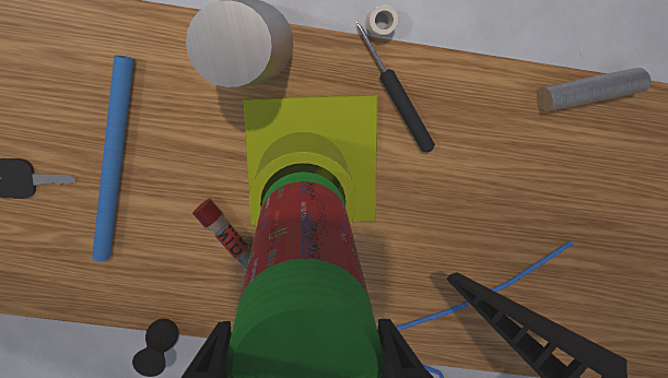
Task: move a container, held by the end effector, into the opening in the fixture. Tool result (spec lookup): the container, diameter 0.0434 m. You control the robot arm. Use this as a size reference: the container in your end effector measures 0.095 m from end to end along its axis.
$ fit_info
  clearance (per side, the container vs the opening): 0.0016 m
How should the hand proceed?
It's lined up and straight, so guide it straight in.
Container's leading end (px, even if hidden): [303, 209]
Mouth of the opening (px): [303, 203]
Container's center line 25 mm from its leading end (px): [303, 235]
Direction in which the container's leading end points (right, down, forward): [-0.01, -0.21, 0.98]
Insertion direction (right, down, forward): [-0.01, -0.21, 0.98]
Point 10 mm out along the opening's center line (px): [303, 212]
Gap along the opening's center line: 8.0 mm
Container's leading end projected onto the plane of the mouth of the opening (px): [303, 203]
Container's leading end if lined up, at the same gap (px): [303, 210]
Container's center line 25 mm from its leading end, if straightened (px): [303, 235]
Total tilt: 0.0°
